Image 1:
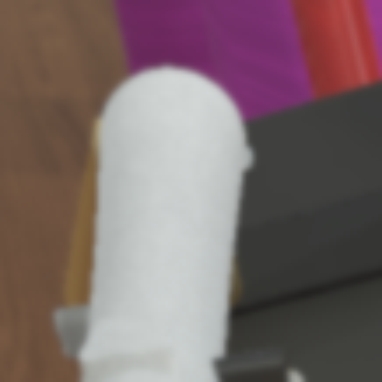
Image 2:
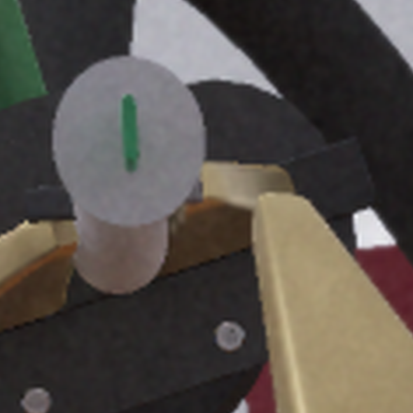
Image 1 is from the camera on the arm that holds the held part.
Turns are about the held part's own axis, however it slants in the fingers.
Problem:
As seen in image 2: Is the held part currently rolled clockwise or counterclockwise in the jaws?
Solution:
clockwise
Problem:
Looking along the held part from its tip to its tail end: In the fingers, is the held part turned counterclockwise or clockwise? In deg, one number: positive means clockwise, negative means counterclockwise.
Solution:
+15
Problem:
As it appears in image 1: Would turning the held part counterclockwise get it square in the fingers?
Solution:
no
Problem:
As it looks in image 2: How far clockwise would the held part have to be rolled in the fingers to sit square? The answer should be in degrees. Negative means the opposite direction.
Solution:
-15
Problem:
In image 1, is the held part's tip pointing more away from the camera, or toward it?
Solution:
away
